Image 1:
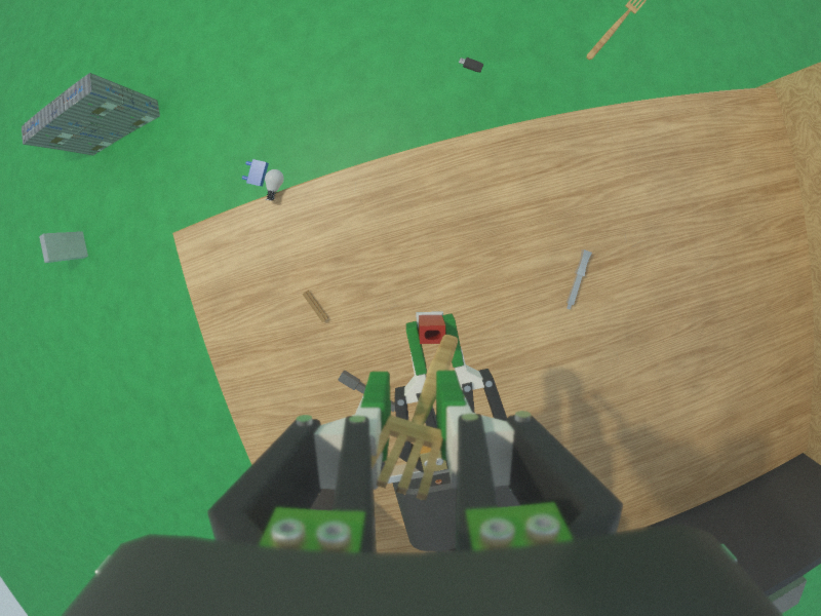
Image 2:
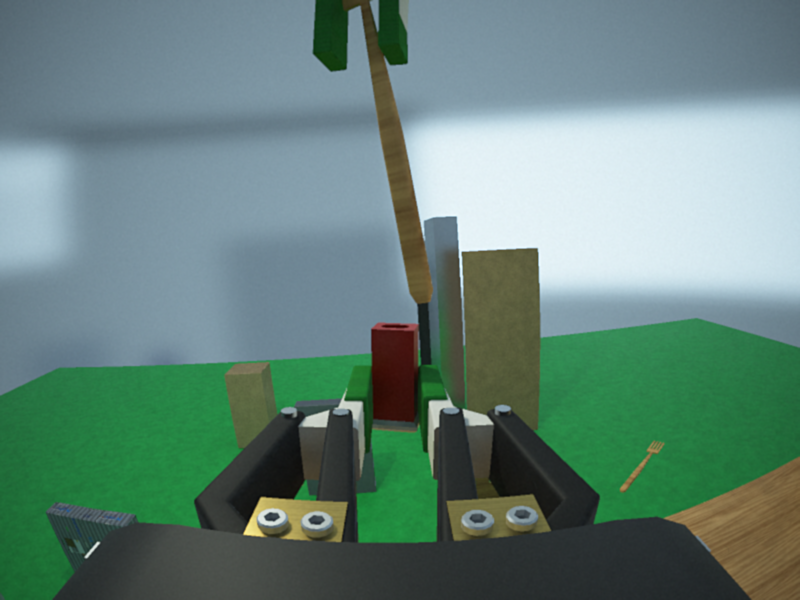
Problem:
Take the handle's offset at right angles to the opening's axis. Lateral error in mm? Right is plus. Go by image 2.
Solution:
10.3 mm

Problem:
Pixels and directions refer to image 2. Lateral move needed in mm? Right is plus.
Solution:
-10.3 mm

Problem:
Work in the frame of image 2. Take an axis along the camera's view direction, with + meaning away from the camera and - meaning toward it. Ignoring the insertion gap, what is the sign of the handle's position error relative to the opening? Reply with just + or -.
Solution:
-

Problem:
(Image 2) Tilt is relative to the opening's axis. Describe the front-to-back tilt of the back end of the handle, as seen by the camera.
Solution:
Leaning away from the camera

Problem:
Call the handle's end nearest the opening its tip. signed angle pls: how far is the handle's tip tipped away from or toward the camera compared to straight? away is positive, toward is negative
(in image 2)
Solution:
-2°

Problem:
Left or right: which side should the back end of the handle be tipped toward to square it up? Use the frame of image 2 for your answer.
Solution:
Right

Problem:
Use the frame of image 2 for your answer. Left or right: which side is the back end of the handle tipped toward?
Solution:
Left

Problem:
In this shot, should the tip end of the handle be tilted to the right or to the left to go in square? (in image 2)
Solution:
It should be tilted to the left.
